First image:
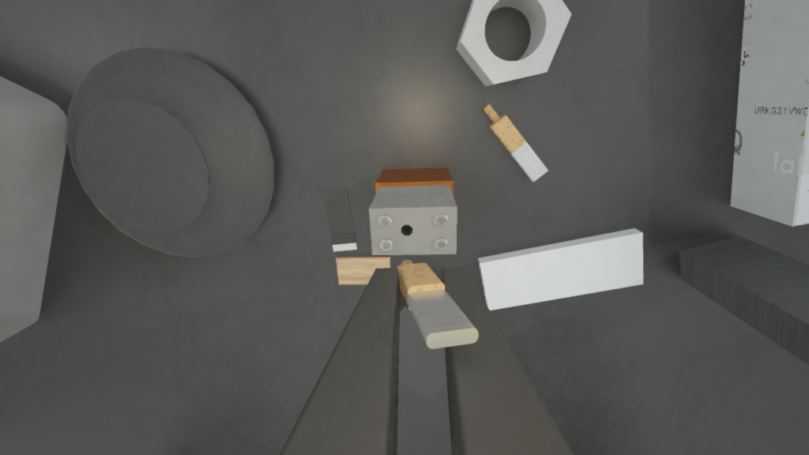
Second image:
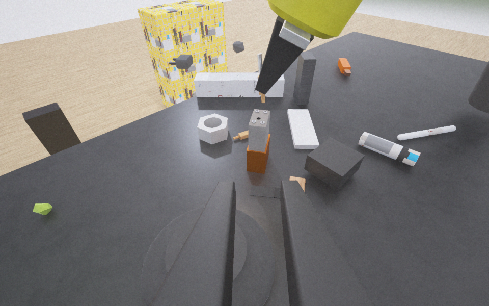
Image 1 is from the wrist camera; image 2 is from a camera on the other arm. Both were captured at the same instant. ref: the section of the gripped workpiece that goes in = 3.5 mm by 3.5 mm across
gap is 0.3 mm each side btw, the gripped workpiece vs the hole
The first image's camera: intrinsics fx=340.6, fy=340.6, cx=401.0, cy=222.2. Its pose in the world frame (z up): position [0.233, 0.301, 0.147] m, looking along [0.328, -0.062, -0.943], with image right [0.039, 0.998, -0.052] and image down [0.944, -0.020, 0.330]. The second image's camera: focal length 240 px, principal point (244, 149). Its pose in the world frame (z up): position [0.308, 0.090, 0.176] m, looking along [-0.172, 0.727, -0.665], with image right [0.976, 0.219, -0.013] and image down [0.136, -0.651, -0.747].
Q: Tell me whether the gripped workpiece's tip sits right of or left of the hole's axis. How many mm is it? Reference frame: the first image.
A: right, 1.1 mm
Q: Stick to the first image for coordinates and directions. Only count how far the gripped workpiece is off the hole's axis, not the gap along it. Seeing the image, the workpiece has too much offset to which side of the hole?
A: The right
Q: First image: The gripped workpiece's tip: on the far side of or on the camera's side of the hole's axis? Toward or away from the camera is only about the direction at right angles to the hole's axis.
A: far side
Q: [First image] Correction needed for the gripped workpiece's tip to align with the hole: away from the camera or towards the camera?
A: towards
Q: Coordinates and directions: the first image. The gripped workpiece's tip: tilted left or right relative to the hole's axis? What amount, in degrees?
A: left, 12°
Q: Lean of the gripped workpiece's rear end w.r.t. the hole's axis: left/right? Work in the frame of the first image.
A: right
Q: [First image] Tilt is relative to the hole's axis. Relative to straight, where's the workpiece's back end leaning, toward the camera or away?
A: It's leaning toward the camera.
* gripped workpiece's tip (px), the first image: (406, 265)
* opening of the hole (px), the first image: (406, 230)
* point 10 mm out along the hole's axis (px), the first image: (405, 241)
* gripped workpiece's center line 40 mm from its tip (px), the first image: (444, 325)
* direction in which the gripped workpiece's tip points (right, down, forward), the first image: [-0.17, -0.17, 0.97]
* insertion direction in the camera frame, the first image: [0.05, -0.33, 0.94]
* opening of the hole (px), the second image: (258, 118)
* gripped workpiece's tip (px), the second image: (263, 102)
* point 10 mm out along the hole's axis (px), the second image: (258, 110)
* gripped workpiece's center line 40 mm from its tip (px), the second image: (259, 59)
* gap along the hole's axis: 19.2 mm
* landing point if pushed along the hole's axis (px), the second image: (262, 118)
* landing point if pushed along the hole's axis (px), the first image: (408, 241)
